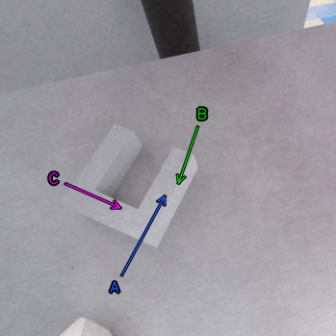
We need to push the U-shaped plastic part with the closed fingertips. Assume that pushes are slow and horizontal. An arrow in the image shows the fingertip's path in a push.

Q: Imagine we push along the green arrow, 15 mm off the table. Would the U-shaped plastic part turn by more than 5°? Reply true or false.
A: true
